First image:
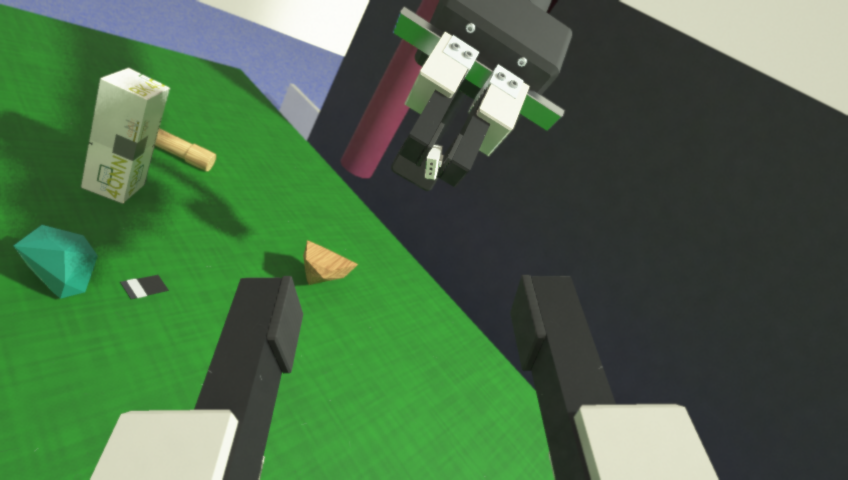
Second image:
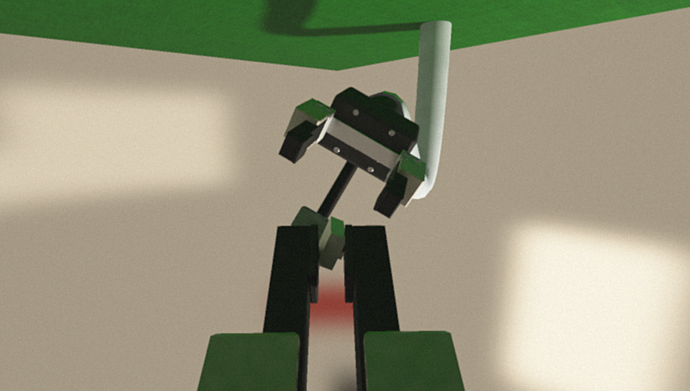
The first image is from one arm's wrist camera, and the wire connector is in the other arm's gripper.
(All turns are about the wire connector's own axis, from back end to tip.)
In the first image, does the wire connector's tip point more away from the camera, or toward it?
Toward

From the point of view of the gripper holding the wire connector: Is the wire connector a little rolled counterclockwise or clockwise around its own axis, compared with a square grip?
Clockwise

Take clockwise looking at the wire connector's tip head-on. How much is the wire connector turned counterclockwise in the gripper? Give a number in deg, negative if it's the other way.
23.2

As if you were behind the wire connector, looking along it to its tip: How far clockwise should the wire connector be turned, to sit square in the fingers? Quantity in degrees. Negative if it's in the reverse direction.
-23.2

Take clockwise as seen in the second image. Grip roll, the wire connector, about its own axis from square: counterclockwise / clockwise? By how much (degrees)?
Clockwise, 23.2°
